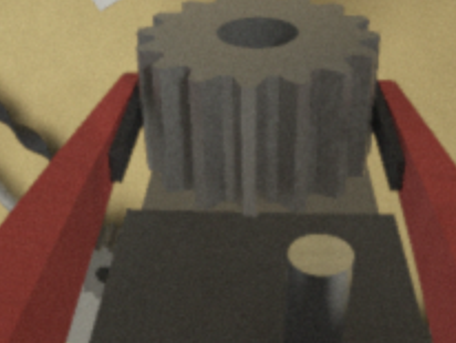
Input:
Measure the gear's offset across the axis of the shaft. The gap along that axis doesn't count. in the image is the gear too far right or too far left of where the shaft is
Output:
too far left

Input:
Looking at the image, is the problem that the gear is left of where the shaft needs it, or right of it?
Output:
It's left of it.

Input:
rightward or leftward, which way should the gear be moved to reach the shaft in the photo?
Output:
rightward

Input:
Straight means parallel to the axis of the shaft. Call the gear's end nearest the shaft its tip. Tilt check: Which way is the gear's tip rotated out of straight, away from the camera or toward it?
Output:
The tip is rotated 1.9° away from the camera.

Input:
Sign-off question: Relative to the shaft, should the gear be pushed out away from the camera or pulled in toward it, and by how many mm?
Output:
Out away from the camera, 1 mm

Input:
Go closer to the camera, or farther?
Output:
Farther.
